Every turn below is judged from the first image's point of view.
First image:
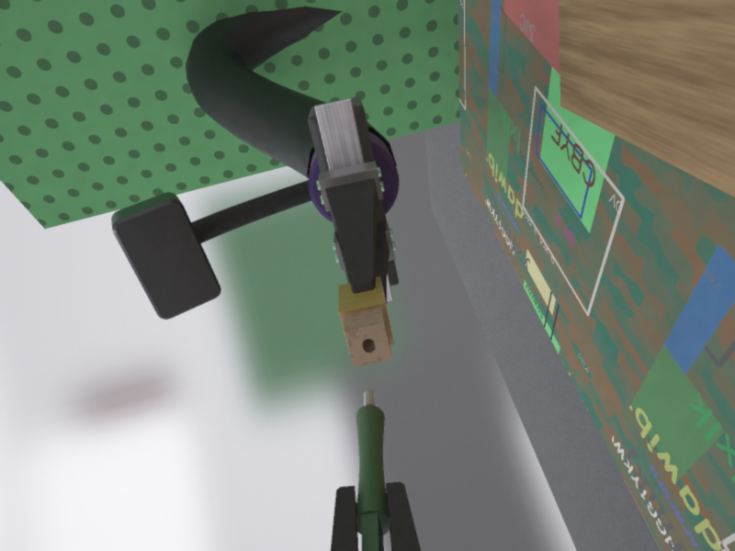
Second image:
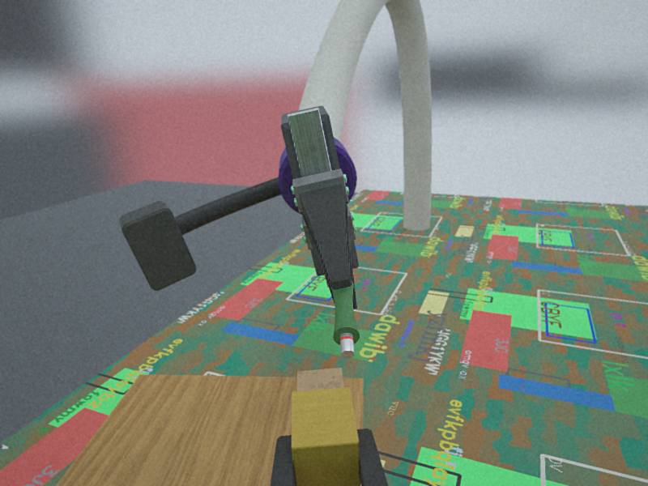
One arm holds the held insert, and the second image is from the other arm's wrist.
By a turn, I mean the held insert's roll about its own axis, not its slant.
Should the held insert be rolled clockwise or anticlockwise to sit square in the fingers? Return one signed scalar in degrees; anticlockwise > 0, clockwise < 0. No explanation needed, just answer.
-8
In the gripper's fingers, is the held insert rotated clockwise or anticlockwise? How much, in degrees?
Anticlockwise, 8 deg
